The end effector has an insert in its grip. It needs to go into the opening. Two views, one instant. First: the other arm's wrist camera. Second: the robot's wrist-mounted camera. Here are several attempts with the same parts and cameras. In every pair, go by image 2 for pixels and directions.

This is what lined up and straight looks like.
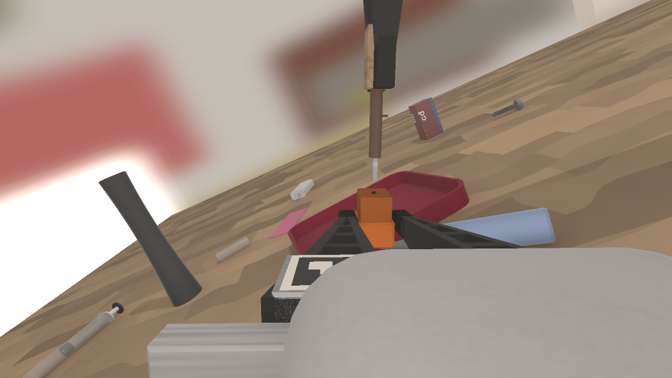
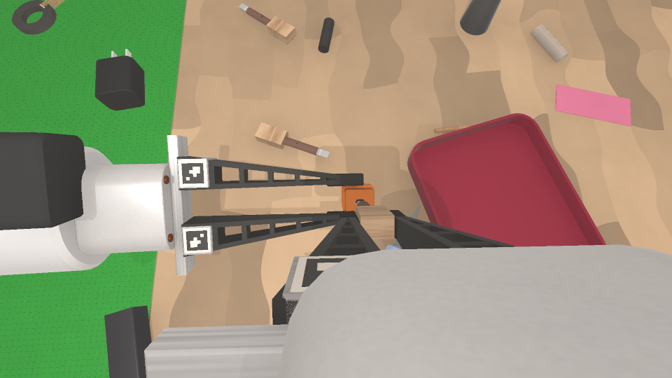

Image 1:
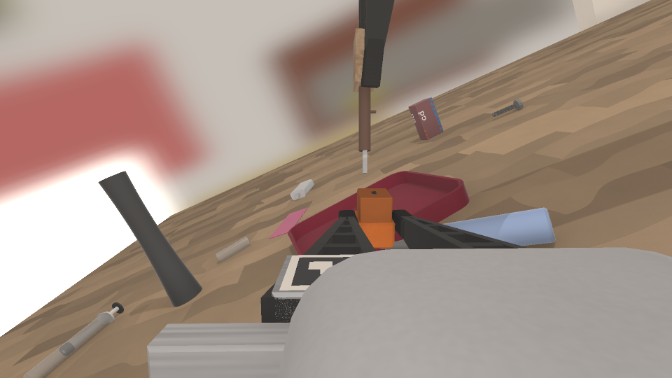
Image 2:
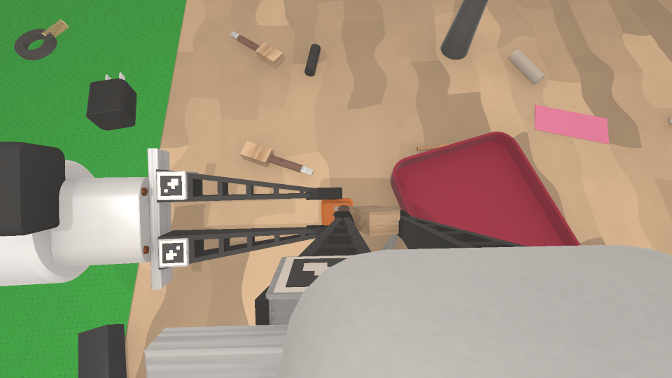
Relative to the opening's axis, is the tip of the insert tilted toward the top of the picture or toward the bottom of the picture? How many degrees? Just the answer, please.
0.5 degrees up
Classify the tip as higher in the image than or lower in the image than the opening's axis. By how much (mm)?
4.7 mm higher
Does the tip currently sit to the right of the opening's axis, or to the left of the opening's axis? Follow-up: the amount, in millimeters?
0.2 mm left
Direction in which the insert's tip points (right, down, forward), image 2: [-0.30, -0.03, 0.96]

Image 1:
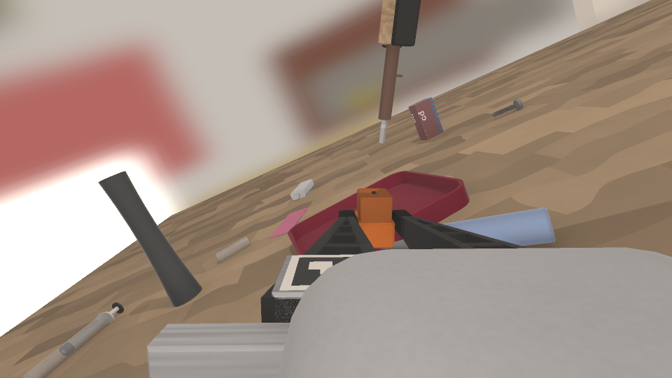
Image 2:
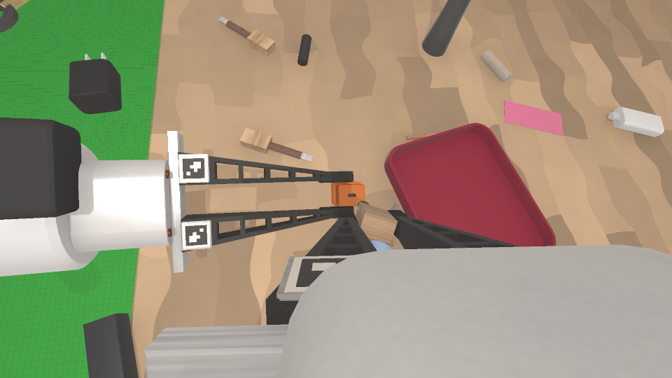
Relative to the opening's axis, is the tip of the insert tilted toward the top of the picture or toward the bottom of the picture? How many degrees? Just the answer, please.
3.9 degrees up
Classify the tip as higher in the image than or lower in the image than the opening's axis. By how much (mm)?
3.0 mm lower
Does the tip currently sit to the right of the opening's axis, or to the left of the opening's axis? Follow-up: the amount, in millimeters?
0.6 mm right
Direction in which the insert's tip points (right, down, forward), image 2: [-0.03, -0.11, 0.99]

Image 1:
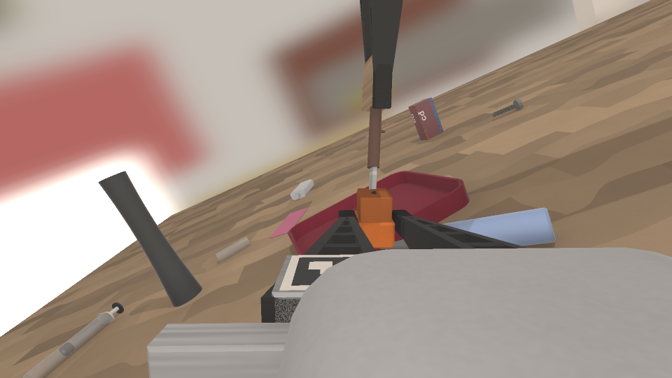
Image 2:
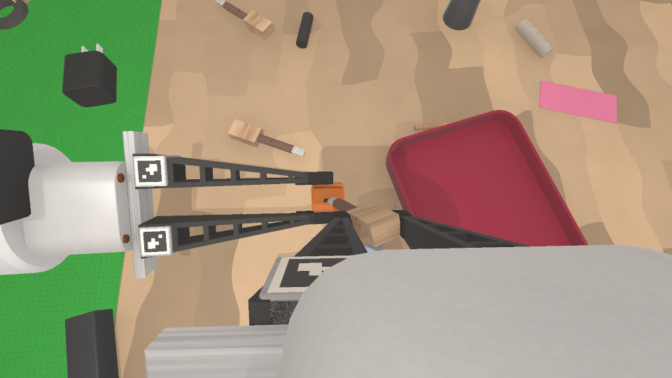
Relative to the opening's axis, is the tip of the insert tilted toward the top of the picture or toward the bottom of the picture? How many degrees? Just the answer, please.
3.6 degrees up
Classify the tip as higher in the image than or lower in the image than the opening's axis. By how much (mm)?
0.7 mm higher
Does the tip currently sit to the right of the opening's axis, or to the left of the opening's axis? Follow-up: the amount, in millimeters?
2.0 mm right
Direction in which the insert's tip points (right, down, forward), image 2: [-0.37, -0.16, 0.92]

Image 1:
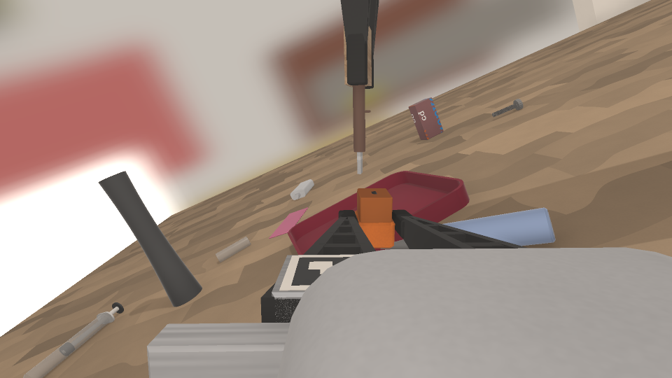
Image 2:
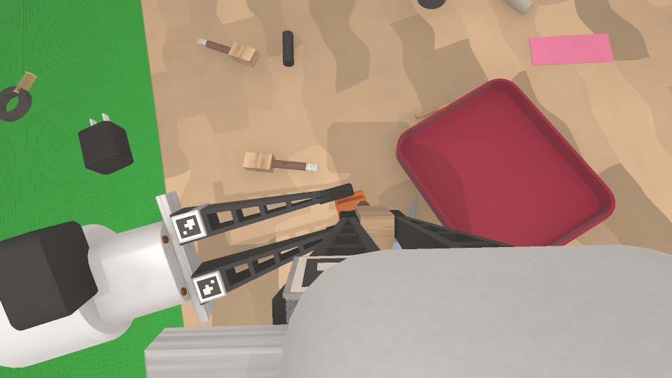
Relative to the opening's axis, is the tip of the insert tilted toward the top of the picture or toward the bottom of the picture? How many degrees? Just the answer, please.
1.7 degrees down
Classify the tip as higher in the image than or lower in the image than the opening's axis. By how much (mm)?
7.6 mm higher
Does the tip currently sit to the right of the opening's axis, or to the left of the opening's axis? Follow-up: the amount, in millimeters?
4.0 mm right
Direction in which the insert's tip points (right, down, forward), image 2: [-0.03, -0.11, 0.99]
